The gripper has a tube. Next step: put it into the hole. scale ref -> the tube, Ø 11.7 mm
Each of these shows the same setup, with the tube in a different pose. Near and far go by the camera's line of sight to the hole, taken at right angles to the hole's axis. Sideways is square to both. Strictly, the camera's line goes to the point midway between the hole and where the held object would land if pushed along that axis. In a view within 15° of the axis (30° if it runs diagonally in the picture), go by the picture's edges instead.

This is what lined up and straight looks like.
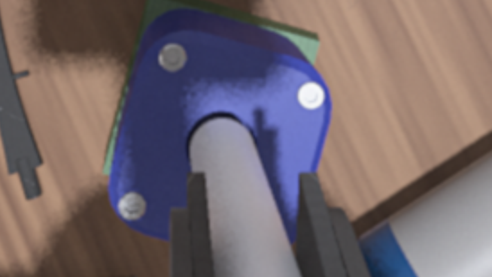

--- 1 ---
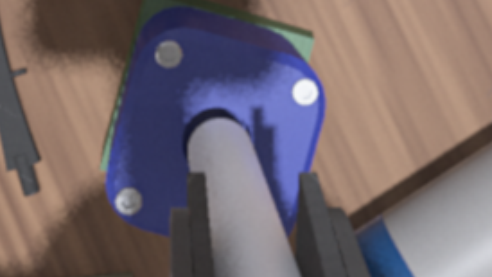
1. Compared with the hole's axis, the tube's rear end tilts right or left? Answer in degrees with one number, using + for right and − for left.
0

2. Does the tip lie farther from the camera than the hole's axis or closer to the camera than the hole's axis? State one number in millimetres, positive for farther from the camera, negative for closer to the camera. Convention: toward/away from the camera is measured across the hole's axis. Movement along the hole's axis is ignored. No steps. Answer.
0.1

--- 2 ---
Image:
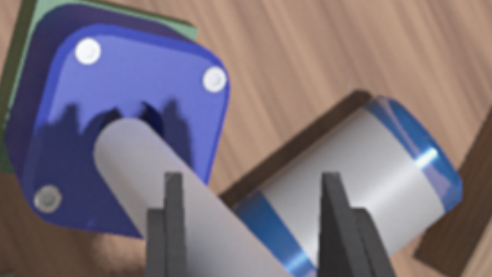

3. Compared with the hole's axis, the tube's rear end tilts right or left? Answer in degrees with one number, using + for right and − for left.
0

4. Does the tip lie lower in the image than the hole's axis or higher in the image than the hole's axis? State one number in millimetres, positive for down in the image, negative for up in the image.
-0.6

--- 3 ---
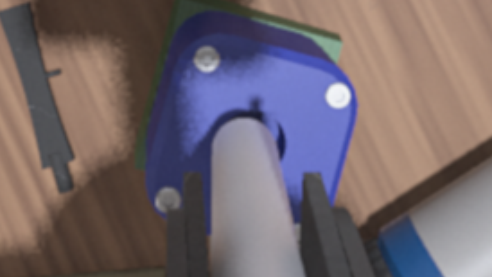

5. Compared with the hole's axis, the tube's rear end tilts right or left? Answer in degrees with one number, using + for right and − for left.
-3

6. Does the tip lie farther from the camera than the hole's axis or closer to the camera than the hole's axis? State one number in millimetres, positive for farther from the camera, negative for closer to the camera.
-3.1

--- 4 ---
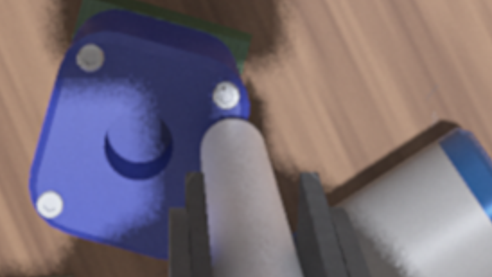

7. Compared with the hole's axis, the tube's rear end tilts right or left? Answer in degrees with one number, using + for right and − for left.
-1

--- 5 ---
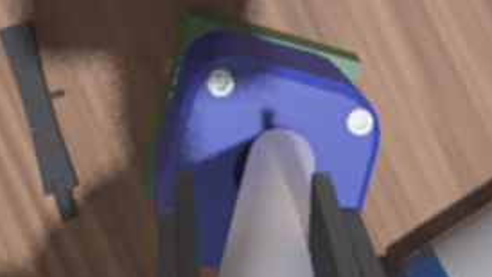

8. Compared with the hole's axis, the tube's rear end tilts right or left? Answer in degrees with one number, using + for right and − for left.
-8

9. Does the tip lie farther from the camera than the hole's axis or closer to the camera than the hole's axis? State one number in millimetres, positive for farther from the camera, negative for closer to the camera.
-1.8

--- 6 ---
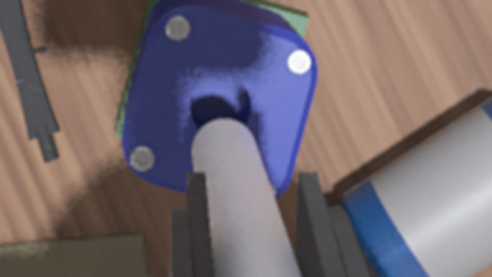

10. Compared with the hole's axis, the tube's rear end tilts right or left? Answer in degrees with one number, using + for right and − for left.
0

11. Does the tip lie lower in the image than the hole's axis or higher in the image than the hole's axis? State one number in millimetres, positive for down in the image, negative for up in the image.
1.4
